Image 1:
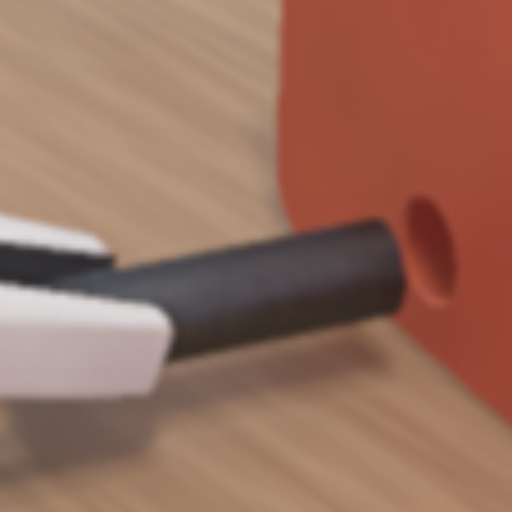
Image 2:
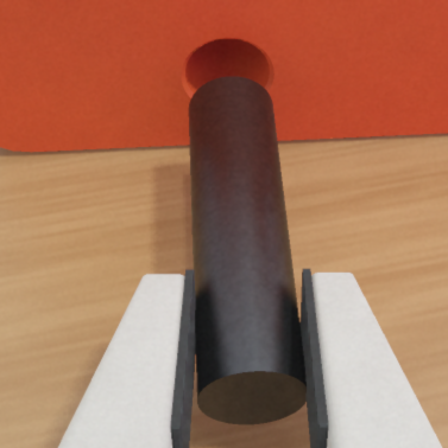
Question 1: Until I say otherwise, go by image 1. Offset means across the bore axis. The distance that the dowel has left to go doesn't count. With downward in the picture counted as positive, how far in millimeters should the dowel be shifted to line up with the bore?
-0.9 mm
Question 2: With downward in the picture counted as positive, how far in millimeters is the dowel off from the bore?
+0.9 mm
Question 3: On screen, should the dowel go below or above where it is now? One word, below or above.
above
